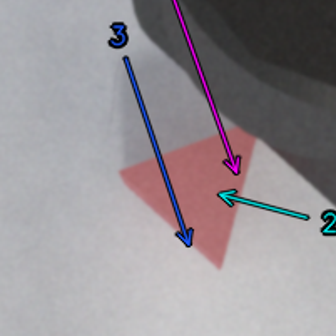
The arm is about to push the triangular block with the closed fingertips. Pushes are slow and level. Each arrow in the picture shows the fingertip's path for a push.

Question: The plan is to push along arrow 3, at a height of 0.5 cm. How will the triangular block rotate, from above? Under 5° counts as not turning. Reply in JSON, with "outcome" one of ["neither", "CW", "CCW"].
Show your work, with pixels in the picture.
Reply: The push goes from (125, 58) to (188, 244).
In the picture, it goes mostly down.
The center of mass is at (200, 190).
The push's line passes left of the center of mass.
Pushing down, left of the center of mass, turns it counterclockwise.
Answer: {"outcome": "CCW"}
